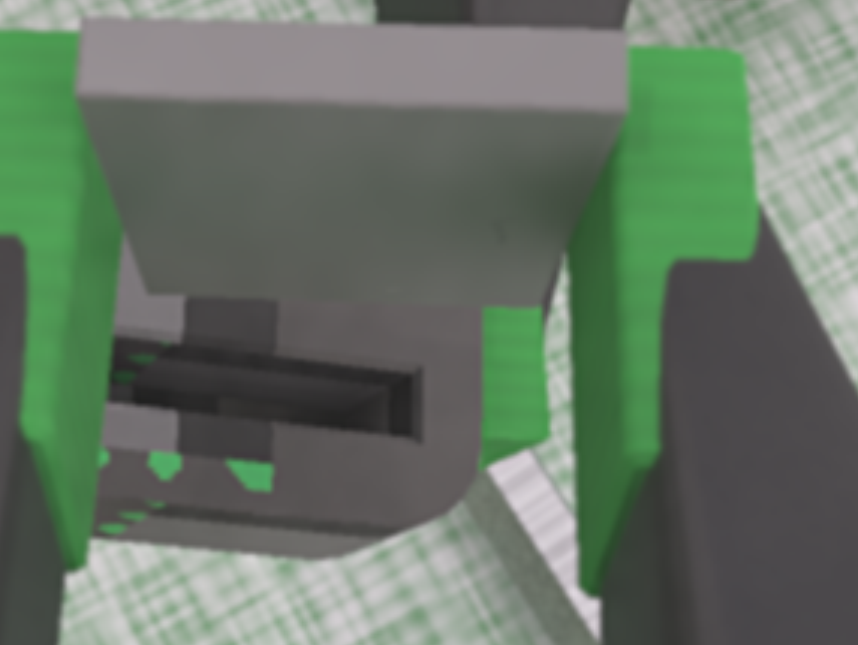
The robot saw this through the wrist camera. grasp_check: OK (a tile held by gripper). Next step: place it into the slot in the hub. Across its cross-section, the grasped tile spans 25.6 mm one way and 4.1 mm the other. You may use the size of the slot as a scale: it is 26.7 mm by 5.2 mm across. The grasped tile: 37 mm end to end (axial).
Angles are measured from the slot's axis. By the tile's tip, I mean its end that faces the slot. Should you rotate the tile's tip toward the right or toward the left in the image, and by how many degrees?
Toward the left, 20°

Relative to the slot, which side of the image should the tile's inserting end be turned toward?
Left

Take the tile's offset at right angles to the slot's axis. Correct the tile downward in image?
Yes

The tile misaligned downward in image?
No

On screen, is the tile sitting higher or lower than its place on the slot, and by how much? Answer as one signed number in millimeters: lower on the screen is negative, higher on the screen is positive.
+3.2 mm

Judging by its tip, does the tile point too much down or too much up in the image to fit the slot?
up

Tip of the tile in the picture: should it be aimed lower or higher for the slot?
lower

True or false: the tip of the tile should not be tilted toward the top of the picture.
True
